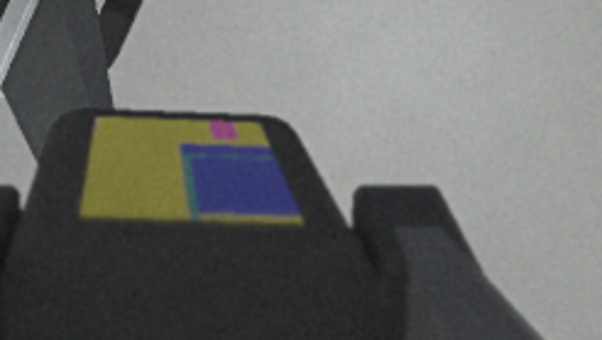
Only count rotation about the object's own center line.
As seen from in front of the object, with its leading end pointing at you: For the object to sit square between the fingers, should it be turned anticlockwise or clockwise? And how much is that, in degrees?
3° clockwise
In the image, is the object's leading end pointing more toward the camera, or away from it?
Away
